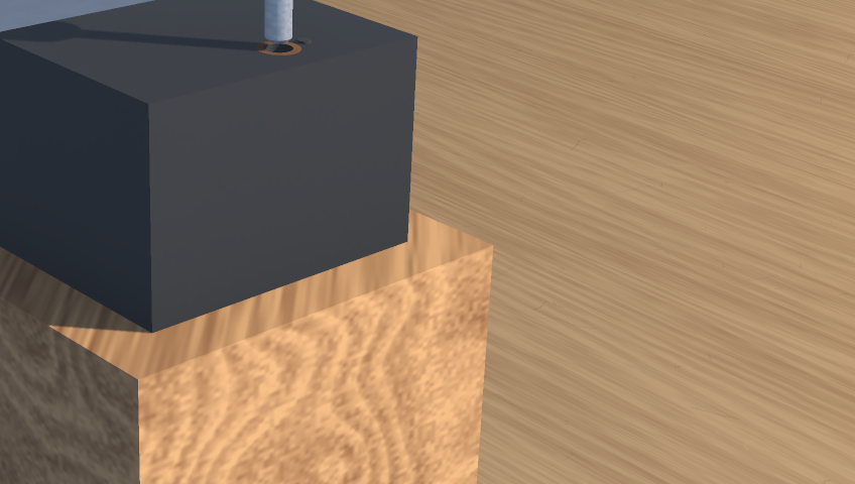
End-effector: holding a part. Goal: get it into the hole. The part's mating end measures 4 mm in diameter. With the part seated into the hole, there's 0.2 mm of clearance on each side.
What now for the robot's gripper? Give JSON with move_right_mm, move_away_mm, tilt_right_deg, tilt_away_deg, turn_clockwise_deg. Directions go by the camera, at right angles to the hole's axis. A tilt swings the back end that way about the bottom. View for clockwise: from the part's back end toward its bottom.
{"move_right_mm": 0.0, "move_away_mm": 0.0, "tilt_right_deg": 0, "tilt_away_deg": 0, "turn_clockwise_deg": 0}

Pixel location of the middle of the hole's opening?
(278, 48)

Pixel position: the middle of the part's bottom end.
(278, 40)

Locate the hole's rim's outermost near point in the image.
(278, 53)

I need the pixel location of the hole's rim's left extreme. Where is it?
(263, 48)

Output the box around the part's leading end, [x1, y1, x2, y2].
[268, 37, 287, 43]

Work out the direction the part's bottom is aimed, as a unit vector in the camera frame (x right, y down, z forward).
[-0.04, 0.91, 0.40]

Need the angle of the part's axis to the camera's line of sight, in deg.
73°

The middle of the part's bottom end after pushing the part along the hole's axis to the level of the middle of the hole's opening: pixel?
(278, 48)
